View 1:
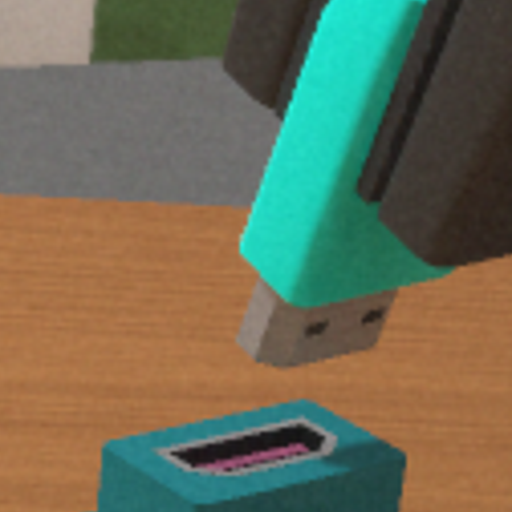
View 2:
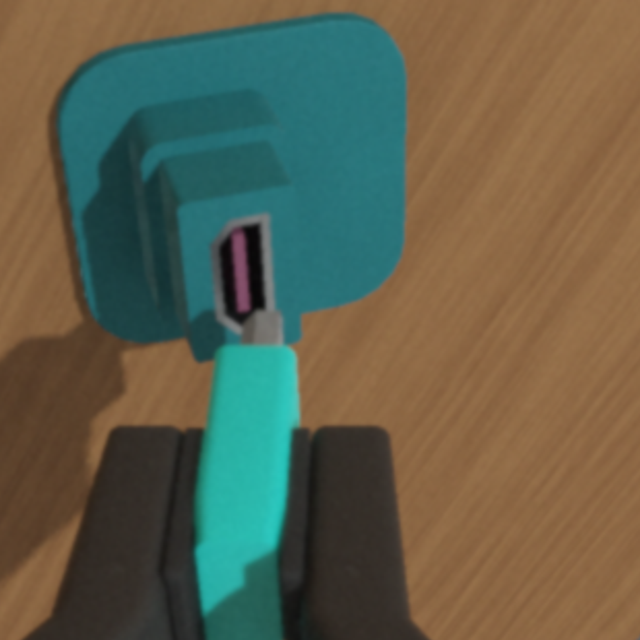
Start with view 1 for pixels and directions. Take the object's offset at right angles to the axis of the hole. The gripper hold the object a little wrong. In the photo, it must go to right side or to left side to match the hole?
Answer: Left side
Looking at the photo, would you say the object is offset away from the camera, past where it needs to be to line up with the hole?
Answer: Yes
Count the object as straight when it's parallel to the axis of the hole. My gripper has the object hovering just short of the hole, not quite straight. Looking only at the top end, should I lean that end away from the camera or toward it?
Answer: Away from the camera.
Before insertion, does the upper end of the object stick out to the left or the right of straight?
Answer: right
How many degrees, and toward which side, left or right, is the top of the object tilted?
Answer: 11 degrees, right
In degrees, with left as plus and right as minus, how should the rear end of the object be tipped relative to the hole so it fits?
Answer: +11°
